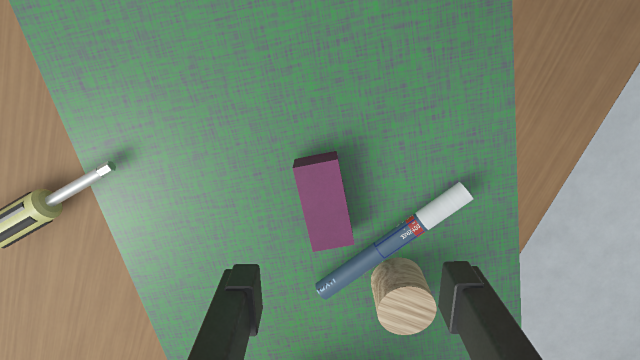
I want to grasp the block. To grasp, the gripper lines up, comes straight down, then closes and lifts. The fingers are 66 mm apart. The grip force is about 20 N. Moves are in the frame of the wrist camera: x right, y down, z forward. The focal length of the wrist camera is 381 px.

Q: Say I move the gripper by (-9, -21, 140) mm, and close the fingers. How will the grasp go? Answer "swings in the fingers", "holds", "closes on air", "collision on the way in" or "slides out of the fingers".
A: holds
